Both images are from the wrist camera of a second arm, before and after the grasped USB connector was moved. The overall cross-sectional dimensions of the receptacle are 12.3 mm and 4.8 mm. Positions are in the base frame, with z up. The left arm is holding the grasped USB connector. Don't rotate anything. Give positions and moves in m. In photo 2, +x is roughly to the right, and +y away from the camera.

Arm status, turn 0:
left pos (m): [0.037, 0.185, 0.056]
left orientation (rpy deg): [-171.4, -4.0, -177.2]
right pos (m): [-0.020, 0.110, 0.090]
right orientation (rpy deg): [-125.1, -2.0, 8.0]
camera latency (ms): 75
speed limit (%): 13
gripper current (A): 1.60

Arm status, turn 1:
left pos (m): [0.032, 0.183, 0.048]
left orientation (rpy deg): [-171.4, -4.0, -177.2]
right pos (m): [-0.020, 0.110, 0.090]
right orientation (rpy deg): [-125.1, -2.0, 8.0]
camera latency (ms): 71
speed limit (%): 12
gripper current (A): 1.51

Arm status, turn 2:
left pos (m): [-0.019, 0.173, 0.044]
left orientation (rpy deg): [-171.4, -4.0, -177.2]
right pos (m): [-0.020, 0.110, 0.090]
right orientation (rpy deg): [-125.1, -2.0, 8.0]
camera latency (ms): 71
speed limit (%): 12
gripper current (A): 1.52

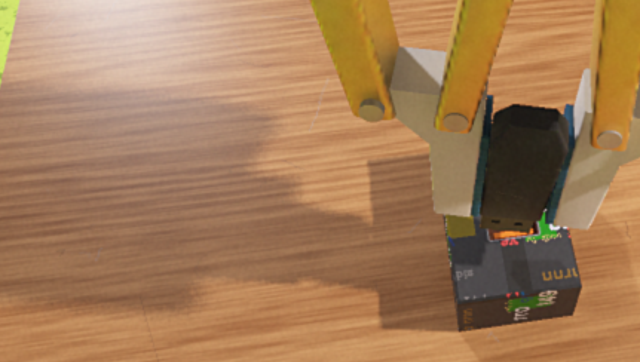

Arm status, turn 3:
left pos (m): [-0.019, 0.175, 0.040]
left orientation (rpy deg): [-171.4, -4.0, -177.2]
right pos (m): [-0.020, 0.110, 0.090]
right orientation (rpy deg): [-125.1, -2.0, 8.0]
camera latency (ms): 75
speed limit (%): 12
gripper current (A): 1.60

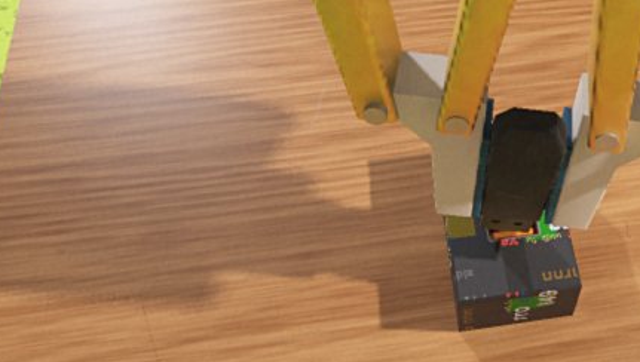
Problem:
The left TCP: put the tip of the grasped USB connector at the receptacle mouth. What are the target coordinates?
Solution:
[-0.017, 0.175, 0.037]
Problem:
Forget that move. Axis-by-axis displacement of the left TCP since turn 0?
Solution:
[-0.056, -0.010, -0.016]
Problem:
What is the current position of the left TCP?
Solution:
[-0.019, 0.175, 0.040]
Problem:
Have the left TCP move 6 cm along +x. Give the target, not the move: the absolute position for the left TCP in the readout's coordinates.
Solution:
[0.041, 0.175, 0.040]
